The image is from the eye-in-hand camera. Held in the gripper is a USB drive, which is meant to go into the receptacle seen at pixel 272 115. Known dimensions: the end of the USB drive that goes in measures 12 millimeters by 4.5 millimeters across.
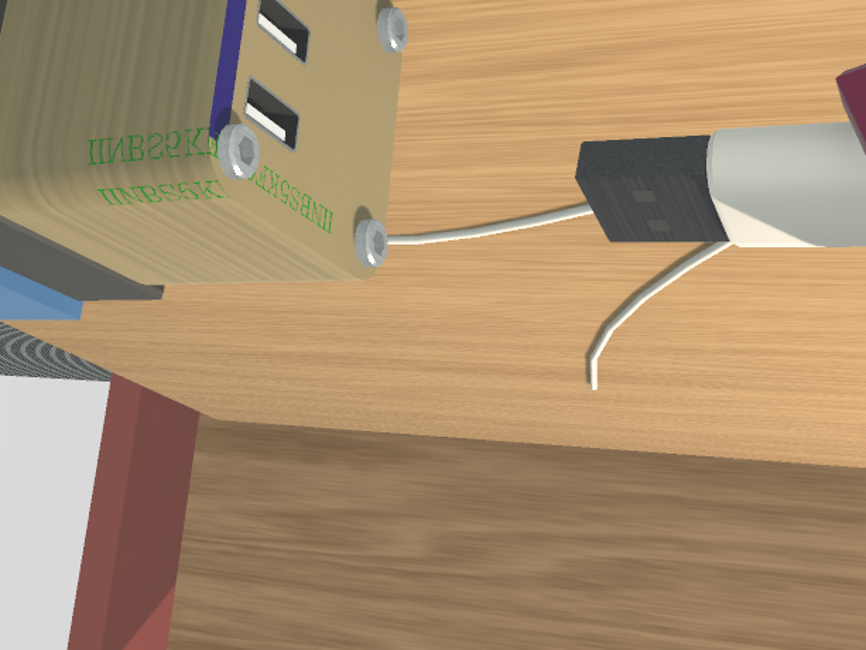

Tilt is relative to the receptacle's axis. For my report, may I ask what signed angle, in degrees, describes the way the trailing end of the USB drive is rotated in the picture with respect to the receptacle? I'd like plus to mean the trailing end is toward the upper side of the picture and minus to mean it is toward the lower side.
-2°
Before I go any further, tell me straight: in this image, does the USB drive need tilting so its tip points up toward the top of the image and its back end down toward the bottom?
No
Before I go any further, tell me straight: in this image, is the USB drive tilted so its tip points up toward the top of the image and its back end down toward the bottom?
Yes
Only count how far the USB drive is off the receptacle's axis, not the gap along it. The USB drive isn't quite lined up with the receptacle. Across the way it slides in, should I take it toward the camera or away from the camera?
away
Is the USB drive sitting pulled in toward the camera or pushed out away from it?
Pulled in toward the camera, 10.5 mm.
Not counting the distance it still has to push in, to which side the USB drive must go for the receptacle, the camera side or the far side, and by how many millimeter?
To the far side, 10.5 mm.
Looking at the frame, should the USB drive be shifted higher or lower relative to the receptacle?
Higher
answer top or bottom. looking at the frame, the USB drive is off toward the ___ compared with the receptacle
bottom
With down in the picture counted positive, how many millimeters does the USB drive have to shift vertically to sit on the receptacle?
-11.7 mm
